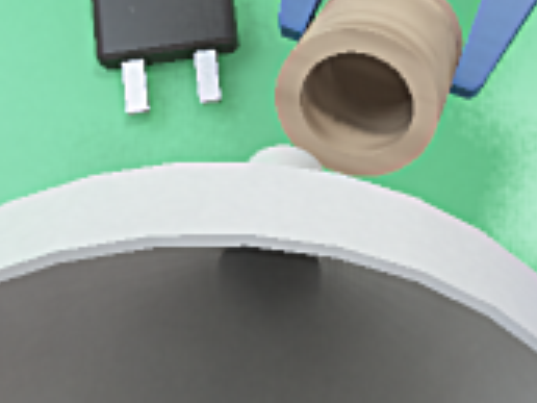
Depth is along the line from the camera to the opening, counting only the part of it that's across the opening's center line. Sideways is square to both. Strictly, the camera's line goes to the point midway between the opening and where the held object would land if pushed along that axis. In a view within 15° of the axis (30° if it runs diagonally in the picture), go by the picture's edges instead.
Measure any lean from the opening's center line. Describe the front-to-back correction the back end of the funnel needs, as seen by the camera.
Leaning away from the camera
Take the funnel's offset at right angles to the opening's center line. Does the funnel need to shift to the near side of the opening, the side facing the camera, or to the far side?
near
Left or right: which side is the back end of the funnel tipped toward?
Right
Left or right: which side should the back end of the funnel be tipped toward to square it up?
Left
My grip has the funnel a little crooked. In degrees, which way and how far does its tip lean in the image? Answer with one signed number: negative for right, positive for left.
9°
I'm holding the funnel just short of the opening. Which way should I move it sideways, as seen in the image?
Right.
